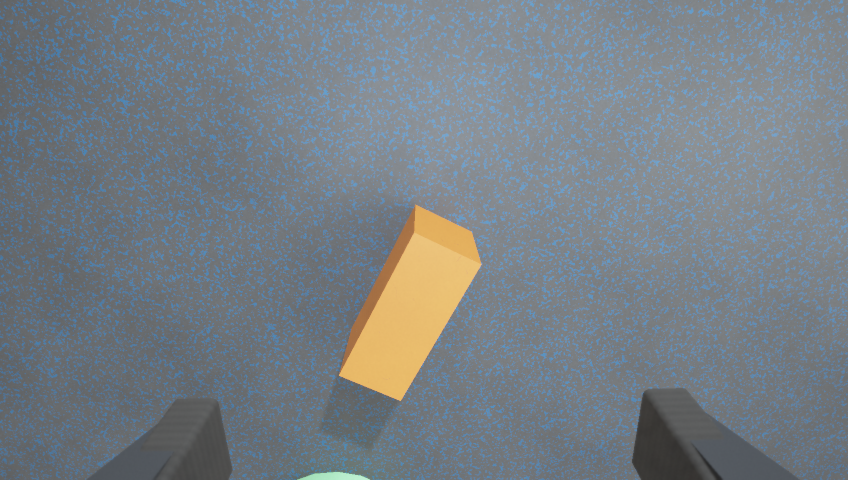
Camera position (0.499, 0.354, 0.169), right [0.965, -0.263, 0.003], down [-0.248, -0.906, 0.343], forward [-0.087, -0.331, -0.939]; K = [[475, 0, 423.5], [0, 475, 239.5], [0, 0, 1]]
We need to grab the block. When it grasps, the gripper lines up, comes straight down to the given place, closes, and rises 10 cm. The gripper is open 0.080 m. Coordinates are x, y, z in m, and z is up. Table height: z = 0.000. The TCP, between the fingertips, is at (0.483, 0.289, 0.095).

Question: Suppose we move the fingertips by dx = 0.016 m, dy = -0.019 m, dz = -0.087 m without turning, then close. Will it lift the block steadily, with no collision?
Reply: No

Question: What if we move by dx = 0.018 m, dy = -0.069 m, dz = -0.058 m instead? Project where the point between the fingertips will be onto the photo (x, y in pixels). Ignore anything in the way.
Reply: (527, 453)

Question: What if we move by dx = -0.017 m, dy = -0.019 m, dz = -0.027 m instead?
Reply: (386, 429)

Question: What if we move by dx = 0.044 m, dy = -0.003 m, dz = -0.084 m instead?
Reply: (549, 240)

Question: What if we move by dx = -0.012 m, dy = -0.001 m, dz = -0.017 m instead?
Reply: (379, 391)
